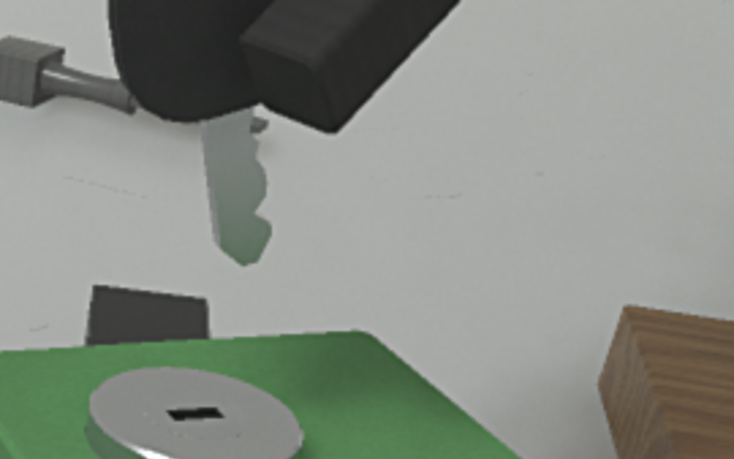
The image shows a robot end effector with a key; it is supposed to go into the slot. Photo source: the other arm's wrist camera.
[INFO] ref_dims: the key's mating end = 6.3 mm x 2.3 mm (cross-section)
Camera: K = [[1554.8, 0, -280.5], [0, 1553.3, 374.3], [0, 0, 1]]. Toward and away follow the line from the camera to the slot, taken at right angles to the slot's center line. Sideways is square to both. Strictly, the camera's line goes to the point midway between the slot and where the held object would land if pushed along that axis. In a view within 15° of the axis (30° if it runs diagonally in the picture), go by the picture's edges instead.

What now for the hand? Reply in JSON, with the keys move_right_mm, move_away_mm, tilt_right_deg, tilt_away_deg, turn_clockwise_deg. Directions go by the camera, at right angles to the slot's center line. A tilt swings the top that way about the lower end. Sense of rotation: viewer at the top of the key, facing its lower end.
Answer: {"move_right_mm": -2.2, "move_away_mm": -2.0, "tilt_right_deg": 14, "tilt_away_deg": 11, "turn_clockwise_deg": -4}
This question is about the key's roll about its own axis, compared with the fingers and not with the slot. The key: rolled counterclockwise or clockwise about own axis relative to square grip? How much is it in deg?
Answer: 25.6 degrees clockwise
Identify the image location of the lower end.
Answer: (246, 260)
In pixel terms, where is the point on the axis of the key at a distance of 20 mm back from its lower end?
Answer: (229, 105)
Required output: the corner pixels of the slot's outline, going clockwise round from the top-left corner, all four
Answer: (164, 410), (215, 407), (225, 417), (174, 421)
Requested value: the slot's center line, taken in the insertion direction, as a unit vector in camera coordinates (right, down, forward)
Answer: [-0.03, 0.88, 0.47]
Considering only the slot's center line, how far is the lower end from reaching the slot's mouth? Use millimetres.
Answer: 20.0 mm
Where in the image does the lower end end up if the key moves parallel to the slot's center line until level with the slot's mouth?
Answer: (215, 410)
